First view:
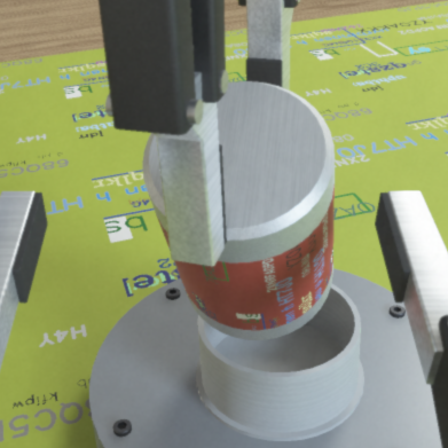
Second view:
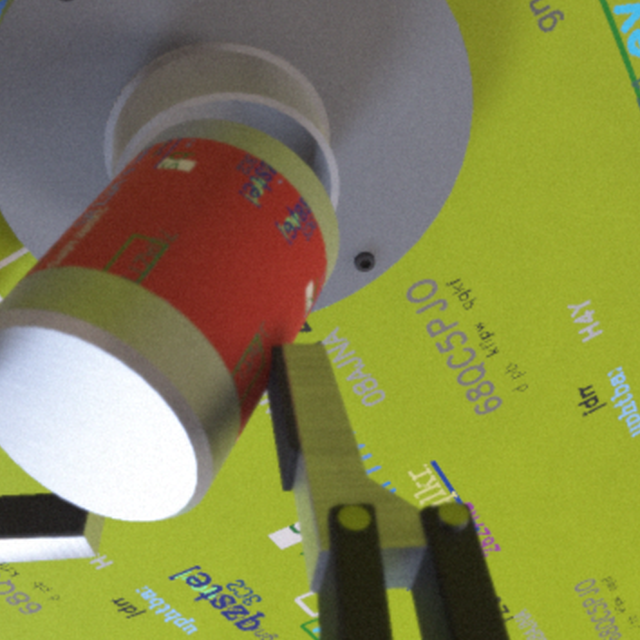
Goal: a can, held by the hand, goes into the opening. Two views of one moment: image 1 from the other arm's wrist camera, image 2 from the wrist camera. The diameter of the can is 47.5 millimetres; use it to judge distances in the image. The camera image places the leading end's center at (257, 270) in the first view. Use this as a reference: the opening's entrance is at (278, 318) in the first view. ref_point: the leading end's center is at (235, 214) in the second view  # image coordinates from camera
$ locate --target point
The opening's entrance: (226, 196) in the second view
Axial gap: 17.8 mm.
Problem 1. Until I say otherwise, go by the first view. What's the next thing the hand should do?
Swing the can's rear end 3 degrees to the right and 28 degrees away from the viewer, pivoting on its leading end. Shift the can 6.3 mm to the right and 1.7 mm toward the viewer. Then guide it straight in.
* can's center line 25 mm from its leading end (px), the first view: (250, 232)
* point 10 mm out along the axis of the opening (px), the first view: (278, 293)
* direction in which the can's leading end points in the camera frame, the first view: [0.13, 0.57, 0.81]
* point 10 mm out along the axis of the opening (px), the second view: (230, 220)
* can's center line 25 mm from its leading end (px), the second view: (185, 283)
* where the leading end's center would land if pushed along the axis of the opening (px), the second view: (227, 171)
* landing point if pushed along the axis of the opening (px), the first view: (258, 314)

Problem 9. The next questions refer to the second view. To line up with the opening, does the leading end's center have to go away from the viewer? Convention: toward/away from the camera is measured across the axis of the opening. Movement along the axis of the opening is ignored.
yes

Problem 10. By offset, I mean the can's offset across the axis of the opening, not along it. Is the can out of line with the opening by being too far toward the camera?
Yes
